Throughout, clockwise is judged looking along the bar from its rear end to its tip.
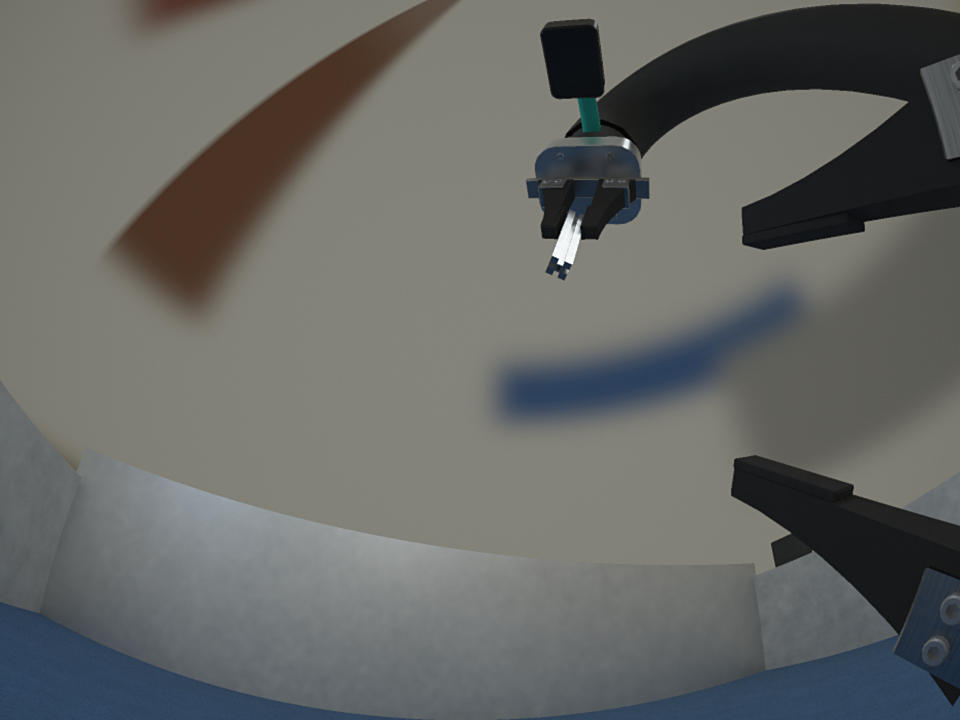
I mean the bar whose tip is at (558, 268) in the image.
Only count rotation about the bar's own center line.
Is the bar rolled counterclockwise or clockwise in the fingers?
Counterclockwise
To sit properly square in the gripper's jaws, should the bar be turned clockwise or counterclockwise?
Clockwise
